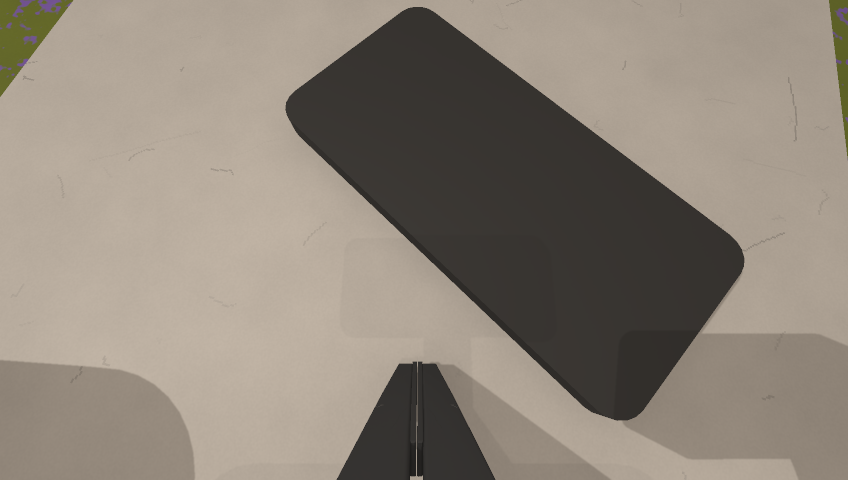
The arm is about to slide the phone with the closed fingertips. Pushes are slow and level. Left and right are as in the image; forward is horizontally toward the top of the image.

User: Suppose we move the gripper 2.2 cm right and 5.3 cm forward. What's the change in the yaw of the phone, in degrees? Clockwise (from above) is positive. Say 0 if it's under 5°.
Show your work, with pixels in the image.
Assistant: The push goes from (417, 375) to (481, 212).
In the image, it goes mostly up.
The center of mass is at (498, 181).
The push's line passes through the center of mass.
Pushing up, through the center of mass, slides it with almost no turn.
Answer: 0
